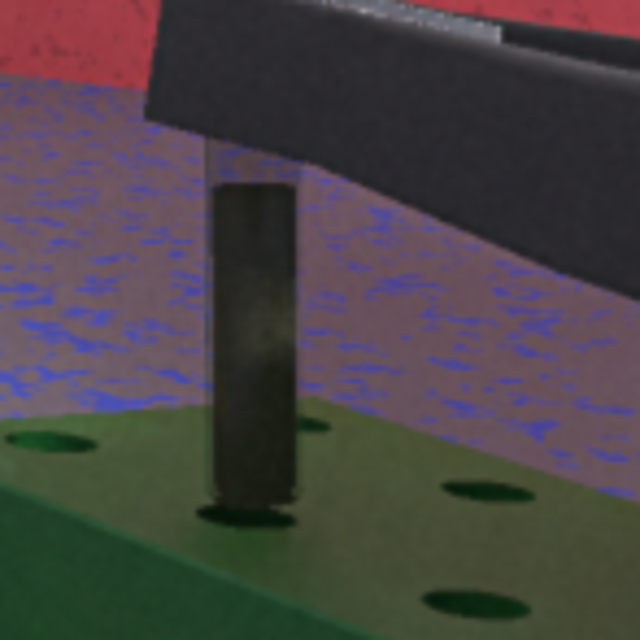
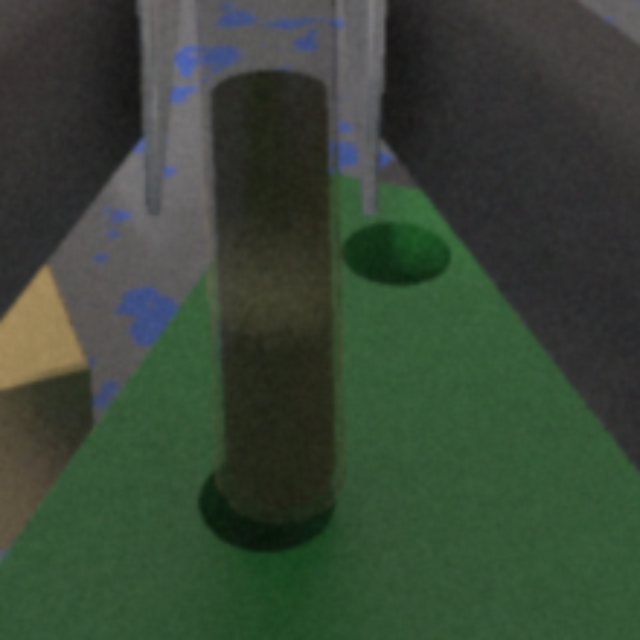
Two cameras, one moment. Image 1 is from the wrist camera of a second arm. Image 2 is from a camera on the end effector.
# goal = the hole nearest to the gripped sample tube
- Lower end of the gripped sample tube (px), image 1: (254, 499)
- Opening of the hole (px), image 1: (246, 516)
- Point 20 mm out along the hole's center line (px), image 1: (263, 342)
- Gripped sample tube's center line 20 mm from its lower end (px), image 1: (254, 324)
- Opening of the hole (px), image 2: (266, 500)
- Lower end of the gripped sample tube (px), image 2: (281, 484)
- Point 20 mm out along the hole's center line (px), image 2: (263, 301)
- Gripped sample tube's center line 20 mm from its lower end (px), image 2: (274, 269)
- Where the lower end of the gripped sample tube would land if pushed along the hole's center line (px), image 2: (281, 501)
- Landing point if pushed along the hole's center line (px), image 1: (253, 515)

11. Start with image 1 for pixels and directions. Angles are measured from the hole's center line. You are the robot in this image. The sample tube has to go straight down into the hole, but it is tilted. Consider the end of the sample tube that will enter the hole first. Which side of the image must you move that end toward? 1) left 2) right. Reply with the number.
1

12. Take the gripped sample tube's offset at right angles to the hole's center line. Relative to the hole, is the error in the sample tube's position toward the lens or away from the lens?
Away from the lens

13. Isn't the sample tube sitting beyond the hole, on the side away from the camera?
Yes

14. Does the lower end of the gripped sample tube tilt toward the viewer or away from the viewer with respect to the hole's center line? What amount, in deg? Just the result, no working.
2° toward

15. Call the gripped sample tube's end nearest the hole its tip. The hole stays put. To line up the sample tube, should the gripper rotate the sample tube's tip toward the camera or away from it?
Rotate the tip 2° away from the camera.

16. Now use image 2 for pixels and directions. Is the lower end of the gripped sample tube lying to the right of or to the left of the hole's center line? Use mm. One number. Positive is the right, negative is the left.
1.2

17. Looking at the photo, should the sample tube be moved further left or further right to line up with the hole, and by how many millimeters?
Further left, 1.2 mm

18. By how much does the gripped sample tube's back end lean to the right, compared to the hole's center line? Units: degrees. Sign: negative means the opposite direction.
-1

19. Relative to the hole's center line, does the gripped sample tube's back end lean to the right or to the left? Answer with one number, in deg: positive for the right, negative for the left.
-1
